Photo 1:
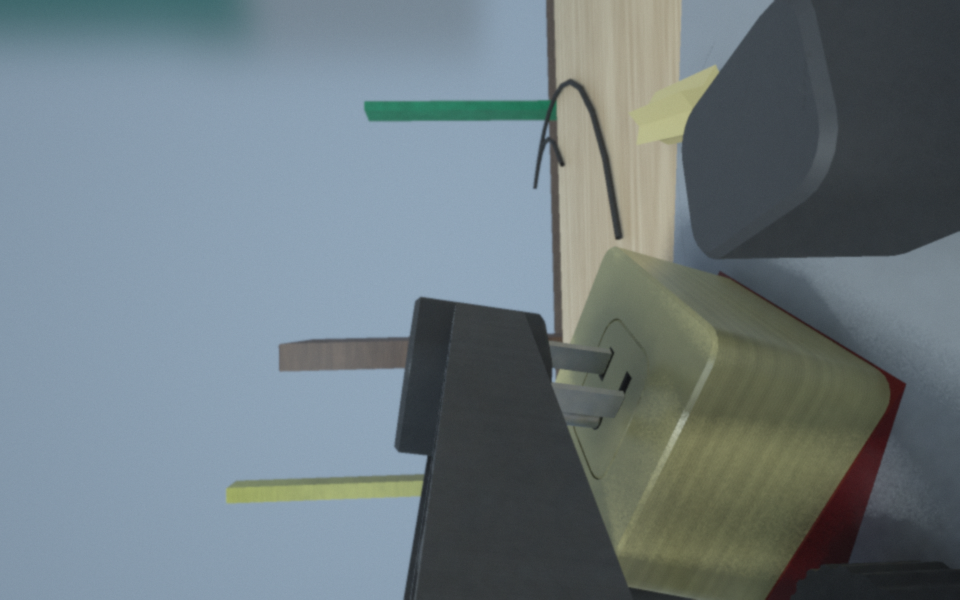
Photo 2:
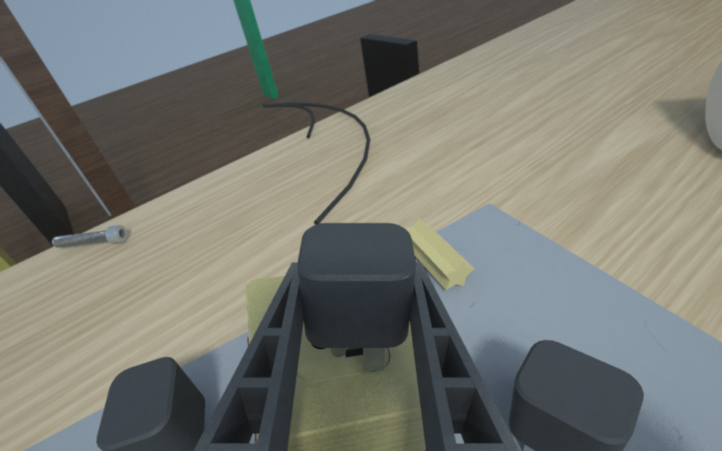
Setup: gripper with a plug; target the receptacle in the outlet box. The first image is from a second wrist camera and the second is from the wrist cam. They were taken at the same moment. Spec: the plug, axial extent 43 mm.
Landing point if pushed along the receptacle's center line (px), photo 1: (625, 404)
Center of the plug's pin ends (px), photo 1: (605, 399)
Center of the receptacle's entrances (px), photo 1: (606, 395)
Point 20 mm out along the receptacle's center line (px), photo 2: (342, 297)
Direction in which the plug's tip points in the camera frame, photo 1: [0.98, 0.14, 0.10]
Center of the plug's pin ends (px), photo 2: (356, 352)
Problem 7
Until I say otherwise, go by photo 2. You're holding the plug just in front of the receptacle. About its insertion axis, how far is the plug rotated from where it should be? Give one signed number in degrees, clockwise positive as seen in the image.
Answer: +15.8°
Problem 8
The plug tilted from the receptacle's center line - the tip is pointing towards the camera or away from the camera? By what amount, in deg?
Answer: 2.4° away
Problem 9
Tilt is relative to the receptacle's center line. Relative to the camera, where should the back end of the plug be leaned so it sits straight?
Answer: Away from the camera
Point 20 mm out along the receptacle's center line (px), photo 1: (526, 376)
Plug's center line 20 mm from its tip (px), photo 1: (515, 387)
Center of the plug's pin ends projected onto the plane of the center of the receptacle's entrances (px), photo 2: (355, 360)
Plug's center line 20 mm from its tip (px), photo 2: (356, 309)
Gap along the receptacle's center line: 0.0045 m
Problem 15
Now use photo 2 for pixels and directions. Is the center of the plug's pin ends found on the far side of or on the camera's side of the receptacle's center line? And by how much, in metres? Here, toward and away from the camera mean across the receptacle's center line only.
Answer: 0.0079 m to the camera's side
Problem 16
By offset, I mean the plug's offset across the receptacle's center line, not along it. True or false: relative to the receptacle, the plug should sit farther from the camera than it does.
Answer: True
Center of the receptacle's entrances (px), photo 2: (337, 338)
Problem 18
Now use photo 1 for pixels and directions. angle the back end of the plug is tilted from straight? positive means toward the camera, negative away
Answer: -2.9°
